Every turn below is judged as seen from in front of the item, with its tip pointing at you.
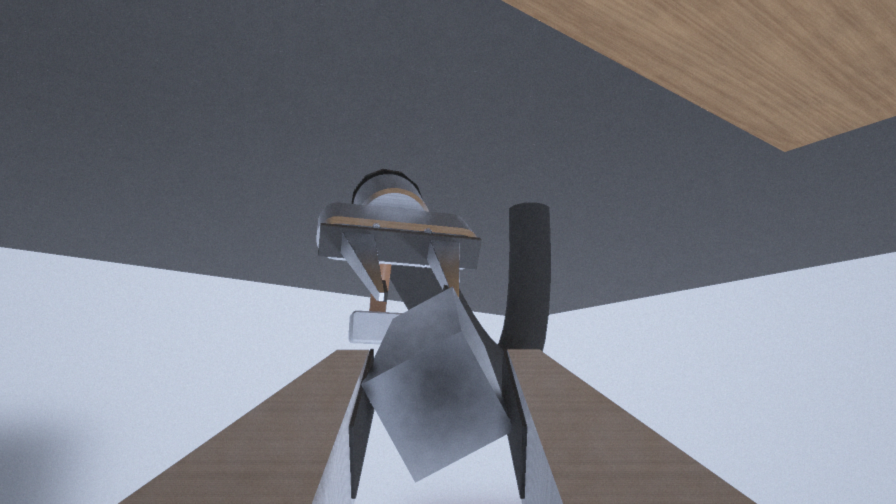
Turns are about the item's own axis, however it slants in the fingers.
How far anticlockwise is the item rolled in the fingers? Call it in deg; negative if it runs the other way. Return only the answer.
-28
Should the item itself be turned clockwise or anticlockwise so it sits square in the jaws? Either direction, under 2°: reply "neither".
anticlockwise
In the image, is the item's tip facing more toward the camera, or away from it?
away
